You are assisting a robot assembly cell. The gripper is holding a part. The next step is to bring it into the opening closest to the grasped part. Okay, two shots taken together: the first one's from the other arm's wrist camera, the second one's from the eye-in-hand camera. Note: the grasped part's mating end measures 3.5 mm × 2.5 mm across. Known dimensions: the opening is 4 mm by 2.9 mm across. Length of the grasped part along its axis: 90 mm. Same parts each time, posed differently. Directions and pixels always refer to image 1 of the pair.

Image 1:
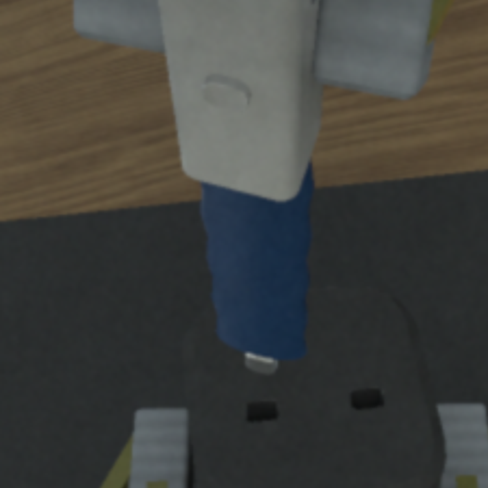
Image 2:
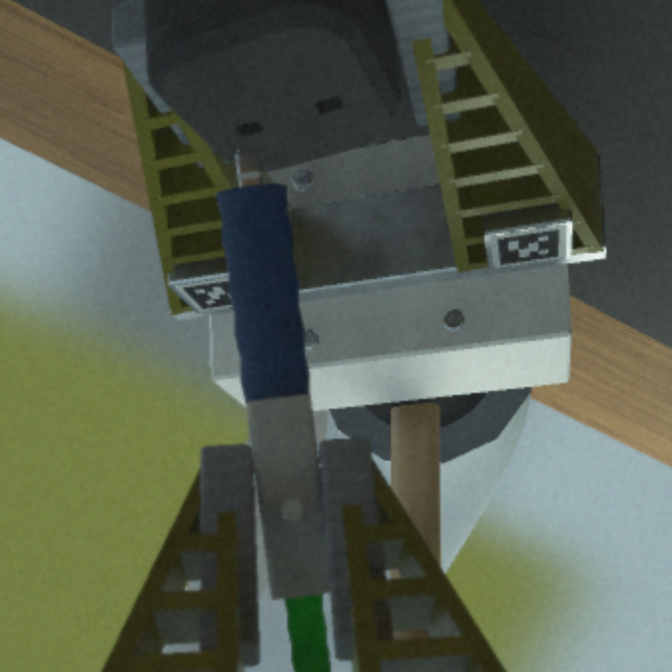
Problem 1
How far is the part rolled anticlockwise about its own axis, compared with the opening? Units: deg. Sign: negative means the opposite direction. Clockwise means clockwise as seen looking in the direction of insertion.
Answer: -24
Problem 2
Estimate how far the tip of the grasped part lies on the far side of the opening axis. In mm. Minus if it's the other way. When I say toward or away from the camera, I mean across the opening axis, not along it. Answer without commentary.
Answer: +3
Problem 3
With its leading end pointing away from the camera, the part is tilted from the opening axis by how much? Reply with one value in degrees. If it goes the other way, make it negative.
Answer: +9
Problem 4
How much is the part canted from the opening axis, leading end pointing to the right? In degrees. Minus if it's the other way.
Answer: -1
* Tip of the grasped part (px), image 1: (262, 367)
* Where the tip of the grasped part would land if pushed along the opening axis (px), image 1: (264, 390)

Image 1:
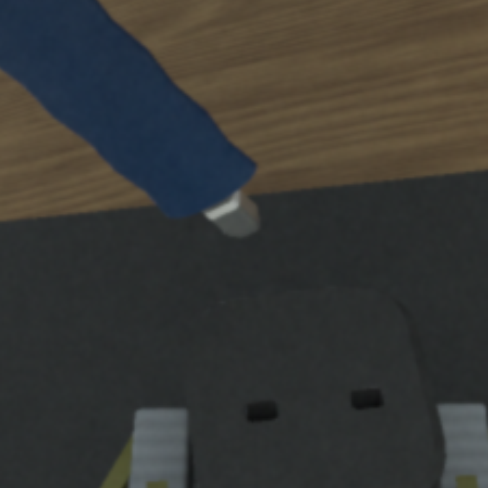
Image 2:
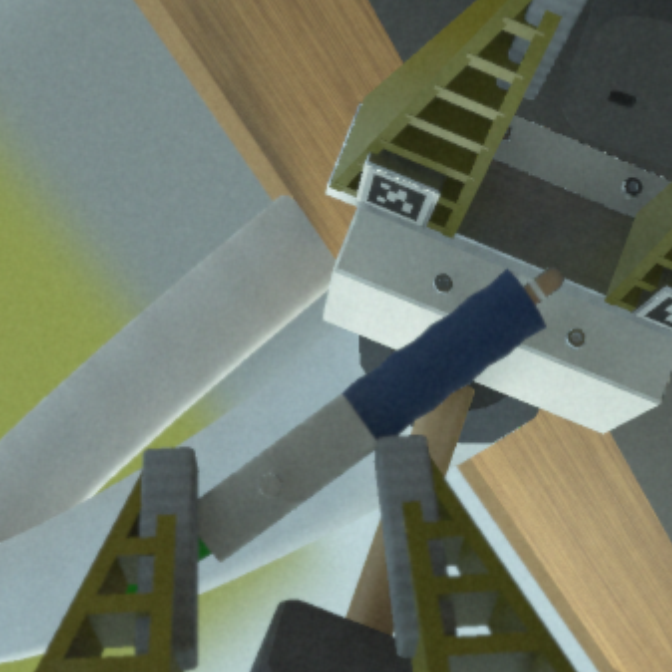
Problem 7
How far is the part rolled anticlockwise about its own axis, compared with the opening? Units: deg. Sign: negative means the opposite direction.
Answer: -10
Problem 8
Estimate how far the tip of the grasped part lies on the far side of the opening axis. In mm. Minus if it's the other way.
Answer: +1
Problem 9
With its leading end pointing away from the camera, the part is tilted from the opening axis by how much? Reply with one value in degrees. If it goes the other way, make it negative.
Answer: +3
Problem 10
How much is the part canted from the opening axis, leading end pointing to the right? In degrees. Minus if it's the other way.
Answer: +33
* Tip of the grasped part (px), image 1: (249, 227)
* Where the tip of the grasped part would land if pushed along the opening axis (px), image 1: (263, 403)

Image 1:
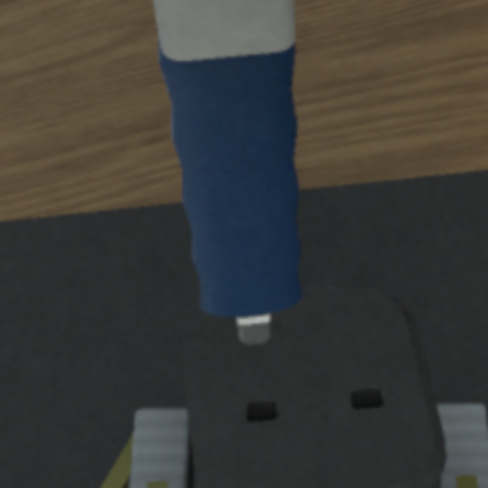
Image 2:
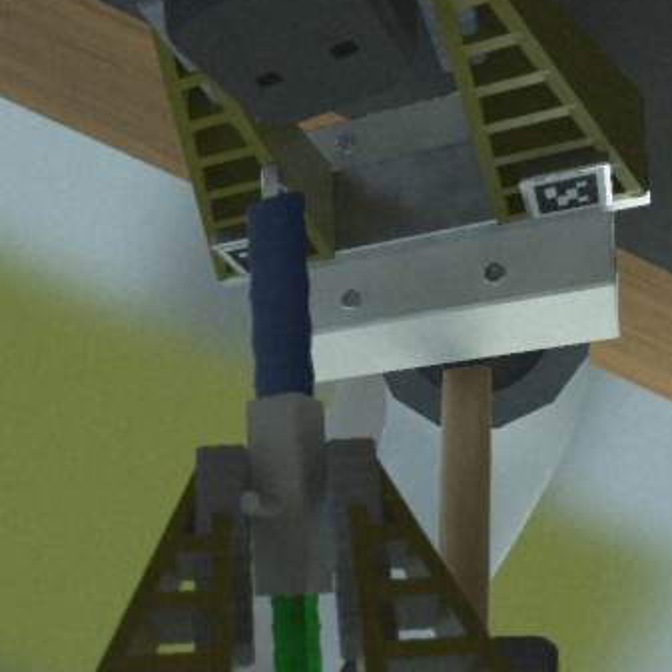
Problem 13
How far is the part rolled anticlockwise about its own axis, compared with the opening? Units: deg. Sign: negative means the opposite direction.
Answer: 0
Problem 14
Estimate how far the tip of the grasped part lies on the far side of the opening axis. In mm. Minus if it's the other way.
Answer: 0
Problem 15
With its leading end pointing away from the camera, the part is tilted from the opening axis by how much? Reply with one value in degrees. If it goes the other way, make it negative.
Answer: 0
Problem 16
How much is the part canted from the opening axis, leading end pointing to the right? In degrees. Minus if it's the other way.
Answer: 0
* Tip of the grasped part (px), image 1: (255, 338)
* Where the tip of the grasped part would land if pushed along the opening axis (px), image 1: (261, 409)
